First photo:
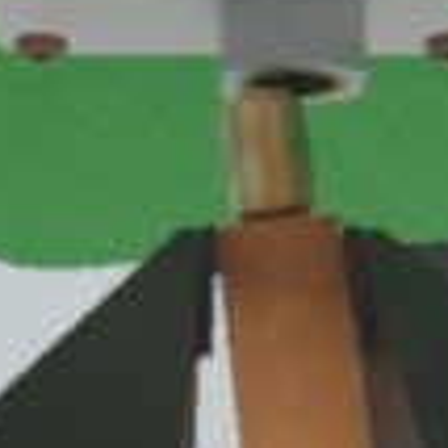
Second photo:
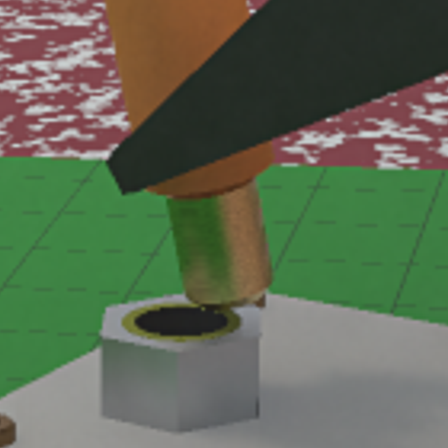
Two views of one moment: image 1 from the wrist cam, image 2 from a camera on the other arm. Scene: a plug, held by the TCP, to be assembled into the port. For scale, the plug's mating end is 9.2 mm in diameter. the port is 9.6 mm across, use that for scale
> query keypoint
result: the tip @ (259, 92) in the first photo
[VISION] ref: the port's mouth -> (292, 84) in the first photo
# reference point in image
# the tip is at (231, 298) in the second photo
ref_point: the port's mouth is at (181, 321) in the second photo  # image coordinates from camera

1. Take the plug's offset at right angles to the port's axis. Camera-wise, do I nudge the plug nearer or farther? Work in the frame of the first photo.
farther
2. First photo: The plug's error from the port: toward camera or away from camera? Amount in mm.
Toward camera, 3.7 mm.
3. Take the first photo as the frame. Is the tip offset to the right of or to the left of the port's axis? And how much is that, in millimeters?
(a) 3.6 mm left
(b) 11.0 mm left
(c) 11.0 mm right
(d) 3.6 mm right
a
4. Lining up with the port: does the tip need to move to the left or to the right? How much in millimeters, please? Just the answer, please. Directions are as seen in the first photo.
right, 3.6 mm
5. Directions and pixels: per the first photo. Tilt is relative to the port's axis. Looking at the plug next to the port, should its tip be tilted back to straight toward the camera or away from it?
Its tip should be tilted back away from the camera.
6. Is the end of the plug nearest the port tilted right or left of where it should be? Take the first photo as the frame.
left
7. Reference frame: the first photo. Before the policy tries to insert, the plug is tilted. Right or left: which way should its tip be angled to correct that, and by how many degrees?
Right, 7 degrees
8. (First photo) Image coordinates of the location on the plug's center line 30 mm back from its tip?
(296, 378)
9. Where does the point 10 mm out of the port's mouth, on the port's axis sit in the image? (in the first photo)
(294, 172)
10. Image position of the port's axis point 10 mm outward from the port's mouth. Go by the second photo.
(182, 228)
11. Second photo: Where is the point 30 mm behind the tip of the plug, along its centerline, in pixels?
(178, 18)
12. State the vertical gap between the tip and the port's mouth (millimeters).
2.0 mm
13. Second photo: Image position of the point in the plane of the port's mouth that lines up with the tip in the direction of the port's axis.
(231, 317)
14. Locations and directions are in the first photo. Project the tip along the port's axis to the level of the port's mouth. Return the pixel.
(259, 74)
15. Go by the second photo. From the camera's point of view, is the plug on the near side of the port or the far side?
The far side.
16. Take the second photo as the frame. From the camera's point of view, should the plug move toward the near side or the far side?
Toward the near side.
